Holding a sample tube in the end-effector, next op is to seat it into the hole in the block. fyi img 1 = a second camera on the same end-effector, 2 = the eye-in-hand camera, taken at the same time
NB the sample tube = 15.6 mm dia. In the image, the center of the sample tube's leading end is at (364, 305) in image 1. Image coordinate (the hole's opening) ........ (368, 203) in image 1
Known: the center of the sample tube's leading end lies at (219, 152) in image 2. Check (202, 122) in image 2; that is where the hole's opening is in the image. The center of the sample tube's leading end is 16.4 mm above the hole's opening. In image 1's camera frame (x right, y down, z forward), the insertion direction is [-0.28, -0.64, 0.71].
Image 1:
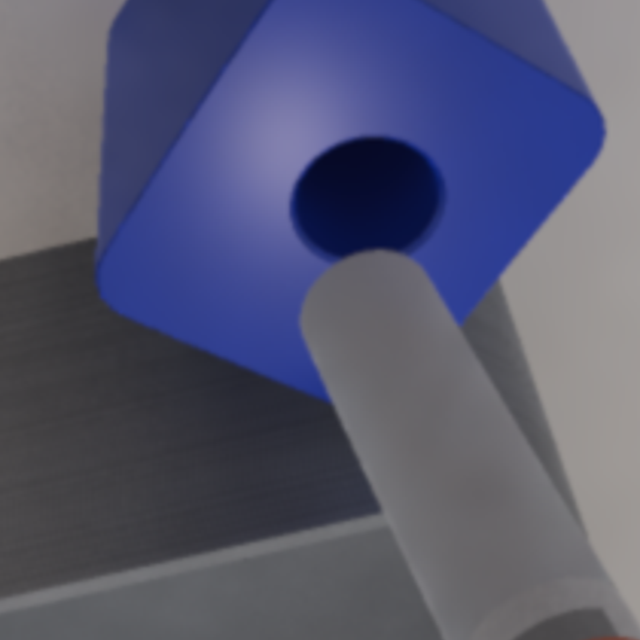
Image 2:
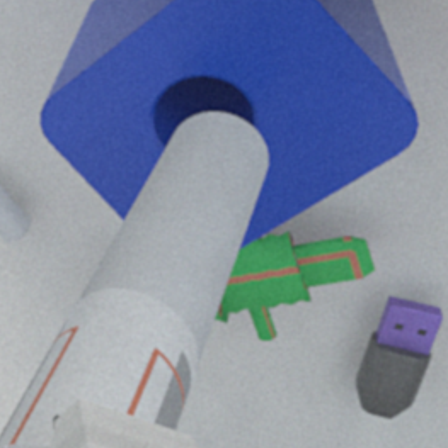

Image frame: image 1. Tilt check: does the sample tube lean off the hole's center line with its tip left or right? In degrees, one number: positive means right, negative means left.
-9
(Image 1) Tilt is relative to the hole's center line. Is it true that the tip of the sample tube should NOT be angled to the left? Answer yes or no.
yes
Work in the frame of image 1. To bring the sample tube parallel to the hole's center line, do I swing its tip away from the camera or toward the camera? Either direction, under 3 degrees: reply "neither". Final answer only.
neither
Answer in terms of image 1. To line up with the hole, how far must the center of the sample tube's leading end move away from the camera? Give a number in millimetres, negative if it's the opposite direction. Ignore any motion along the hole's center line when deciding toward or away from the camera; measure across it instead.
-2.4
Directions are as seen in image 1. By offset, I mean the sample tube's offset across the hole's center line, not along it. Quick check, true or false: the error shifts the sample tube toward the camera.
False
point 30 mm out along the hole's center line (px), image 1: (404, 358)
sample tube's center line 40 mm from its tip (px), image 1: (488, 538)
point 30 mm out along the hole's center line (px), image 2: (195, 202)
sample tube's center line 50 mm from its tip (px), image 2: (139, 325)
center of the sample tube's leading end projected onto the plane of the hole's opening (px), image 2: (221, 112)
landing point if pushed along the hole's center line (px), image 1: (348, 225)
